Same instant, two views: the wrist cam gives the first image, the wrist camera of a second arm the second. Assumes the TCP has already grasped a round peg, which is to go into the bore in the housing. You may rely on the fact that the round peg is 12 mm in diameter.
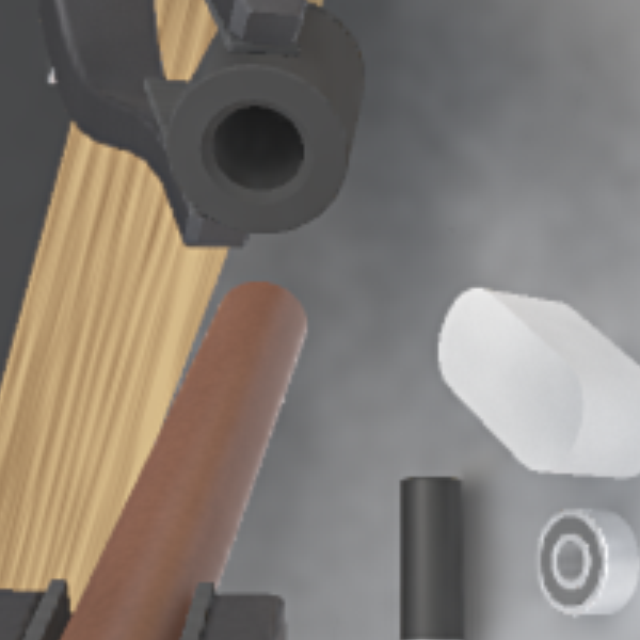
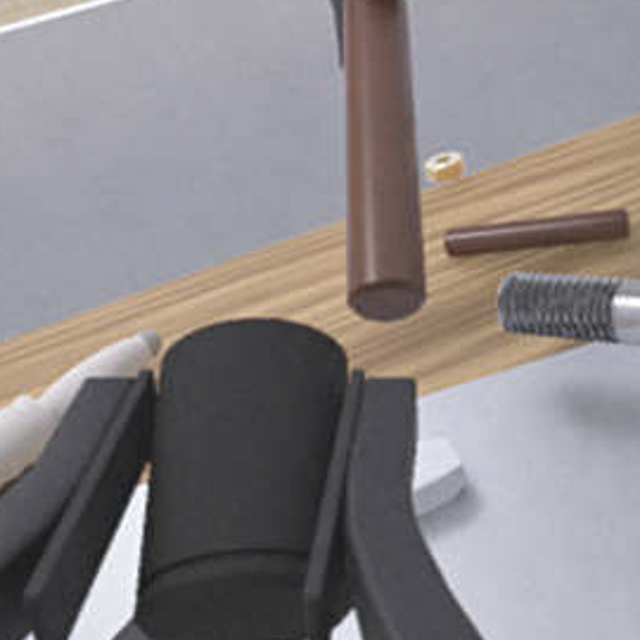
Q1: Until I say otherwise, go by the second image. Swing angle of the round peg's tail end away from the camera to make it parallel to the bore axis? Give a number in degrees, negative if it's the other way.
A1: 4

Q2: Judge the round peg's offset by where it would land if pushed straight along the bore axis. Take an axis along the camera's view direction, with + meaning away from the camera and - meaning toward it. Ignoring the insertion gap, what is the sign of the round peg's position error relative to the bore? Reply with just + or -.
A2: +

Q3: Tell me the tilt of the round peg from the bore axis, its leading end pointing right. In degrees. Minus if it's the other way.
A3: -1
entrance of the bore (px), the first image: (256, 153)
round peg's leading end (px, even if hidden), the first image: (264, 317)
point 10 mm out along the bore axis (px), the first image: (245, 183)
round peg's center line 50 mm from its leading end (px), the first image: (164, 559)
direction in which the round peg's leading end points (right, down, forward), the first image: [0.08, -0.45, 0.89]
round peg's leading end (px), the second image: (387, 305)
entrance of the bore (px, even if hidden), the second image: (256, 365)
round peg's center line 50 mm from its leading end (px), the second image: (377, 57)
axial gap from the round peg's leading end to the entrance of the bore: 0.0115 m
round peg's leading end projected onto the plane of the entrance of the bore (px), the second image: (391, 375)
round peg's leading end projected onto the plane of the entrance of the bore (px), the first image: (275, 277)

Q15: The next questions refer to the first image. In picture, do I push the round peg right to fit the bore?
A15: No

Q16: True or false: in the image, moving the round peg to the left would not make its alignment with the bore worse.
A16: True

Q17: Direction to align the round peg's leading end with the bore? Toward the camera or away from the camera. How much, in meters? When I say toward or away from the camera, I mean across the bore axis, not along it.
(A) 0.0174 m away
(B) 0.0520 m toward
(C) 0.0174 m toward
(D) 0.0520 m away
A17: C
